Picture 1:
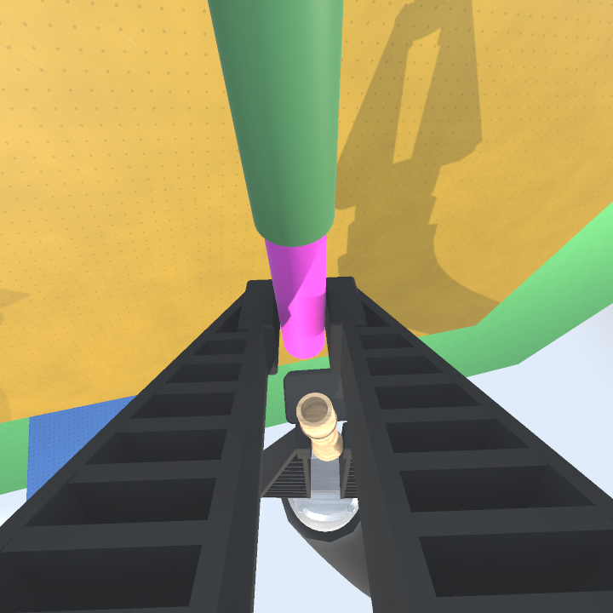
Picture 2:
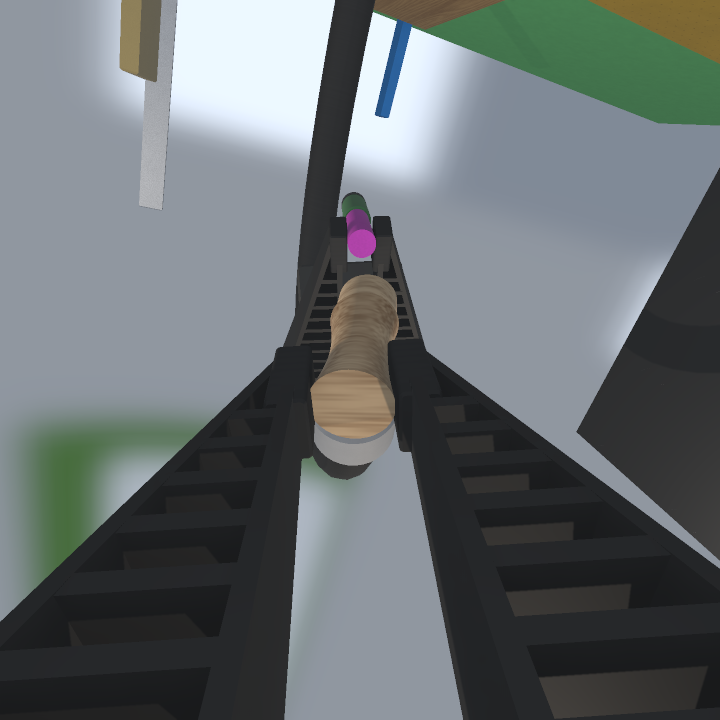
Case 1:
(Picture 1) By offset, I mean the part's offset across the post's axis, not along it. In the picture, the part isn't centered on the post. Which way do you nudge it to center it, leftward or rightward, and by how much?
Leftward, 1.8 mm

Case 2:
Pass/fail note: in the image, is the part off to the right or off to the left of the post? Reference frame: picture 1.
Off to the right

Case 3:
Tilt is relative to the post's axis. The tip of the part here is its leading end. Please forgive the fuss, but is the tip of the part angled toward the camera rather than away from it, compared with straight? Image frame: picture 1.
No

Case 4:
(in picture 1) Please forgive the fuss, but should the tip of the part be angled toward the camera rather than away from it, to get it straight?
Yes

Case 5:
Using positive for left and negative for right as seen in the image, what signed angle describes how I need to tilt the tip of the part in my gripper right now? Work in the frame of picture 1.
-8°
